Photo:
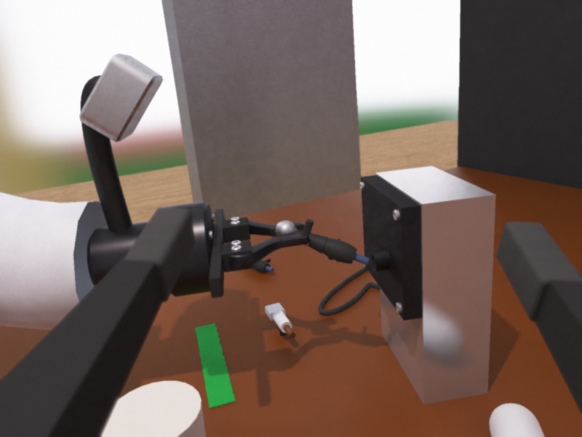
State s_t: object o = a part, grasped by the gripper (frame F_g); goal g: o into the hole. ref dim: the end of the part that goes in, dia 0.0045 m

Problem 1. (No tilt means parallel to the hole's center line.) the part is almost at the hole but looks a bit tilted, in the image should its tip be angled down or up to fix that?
its tip should be angled up.

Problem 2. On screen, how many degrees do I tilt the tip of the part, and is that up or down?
29°, up

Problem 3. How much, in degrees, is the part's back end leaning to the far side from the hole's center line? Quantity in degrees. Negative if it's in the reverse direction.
14

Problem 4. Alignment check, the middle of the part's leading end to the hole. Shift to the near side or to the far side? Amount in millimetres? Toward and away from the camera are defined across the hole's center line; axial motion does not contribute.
Hard to tell from this view: probably between 6.0 mm to the near side and 5.0 mm to the far side. I'd look again from closer, or from another side.
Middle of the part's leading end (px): (368, 261)
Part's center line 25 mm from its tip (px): (330, 247)
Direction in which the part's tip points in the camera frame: [0.92, 0.34, -0.18]
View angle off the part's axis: 90°
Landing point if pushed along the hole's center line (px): (373, 260)
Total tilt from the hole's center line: 32°
